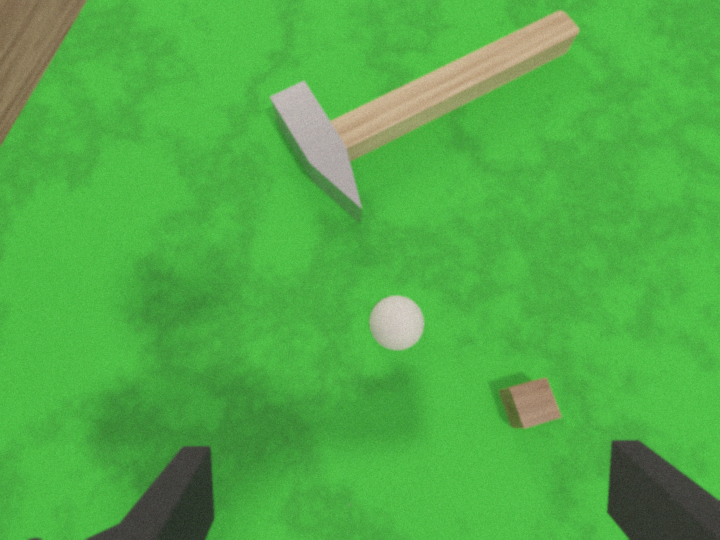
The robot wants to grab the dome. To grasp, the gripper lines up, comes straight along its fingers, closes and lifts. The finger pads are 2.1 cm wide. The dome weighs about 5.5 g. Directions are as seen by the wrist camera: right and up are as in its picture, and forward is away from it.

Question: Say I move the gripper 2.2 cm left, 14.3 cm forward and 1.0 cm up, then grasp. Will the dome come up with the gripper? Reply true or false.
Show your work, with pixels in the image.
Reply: Open fingertips: [251, 352] and [439, 350]
Their height above the table: 1.2 cm
Way in: clear.
Between the pads: nothing. They close 0.2 cm short of it.
Answer: false
